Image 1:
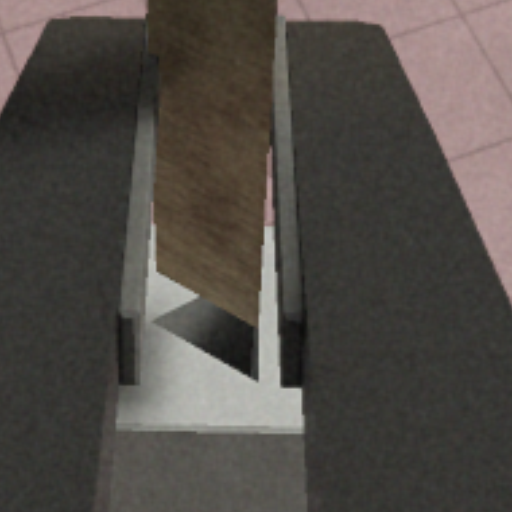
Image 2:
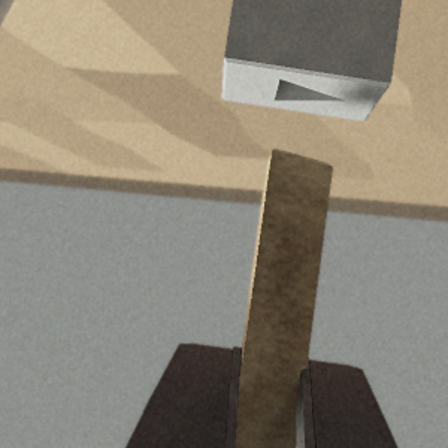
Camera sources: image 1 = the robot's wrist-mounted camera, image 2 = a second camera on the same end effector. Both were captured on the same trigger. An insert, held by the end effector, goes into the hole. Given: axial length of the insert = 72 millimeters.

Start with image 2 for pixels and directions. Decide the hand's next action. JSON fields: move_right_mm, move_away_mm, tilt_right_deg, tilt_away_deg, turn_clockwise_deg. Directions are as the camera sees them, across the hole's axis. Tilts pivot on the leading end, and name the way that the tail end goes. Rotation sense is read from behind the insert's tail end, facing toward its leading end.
{"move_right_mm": 0.0, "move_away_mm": 0.0, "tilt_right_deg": 0, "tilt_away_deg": 0, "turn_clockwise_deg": 0}
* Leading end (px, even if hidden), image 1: (224, 275)
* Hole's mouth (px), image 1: (222, 322)
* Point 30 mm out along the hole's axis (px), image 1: (229, 128)
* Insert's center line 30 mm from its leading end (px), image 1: (229, 62)
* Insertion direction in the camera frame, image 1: [0.00, 0.67, 0.74]
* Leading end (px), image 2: (291, 157)
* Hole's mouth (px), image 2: (300, 93)
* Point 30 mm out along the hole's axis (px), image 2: (266, 329)
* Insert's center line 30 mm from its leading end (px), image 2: (258, 397)
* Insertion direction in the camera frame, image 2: [0.14, -0.98, 0.12]
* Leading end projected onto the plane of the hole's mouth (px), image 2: (300, 93)
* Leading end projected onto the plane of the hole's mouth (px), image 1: (222, 322)
